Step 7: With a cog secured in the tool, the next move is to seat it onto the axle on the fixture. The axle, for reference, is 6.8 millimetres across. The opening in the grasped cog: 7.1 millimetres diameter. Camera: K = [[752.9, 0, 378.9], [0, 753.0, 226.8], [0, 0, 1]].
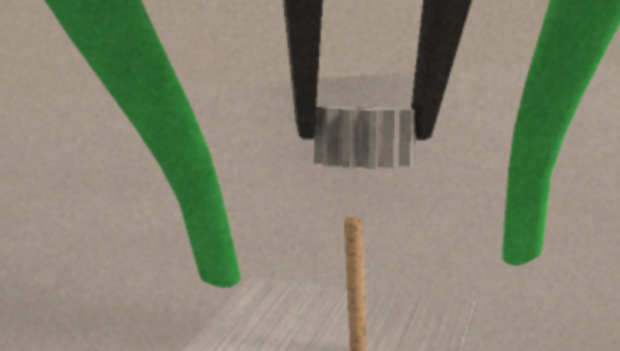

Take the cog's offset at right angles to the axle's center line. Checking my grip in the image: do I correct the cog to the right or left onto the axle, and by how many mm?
Left, 4.6 mm

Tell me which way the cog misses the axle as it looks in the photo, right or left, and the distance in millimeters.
Right, 4.6 millimeters

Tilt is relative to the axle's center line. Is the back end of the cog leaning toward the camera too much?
No

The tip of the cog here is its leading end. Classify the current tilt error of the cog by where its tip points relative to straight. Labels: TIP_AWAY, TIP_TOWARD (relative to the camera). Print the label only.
TIP_TOWARD

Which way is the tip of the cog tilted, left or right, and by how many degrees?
Left, 3.0 degrees

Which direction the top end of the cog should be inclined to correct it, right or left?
It should be inclined to the left.

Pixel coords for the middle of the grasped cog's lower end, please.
[363, 162]

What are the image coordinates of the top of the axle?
[353, 220]

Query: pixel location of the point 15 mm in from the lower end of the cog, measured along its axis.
[364, 121]

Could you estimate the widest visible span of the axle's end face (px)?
18 px

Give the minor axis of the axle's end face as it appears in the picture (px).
7 px

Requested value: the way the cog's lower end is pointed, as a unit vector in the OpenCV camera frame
[-0.02, 0.98, 0.19]

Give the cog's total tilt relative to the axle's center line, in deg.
12.2°
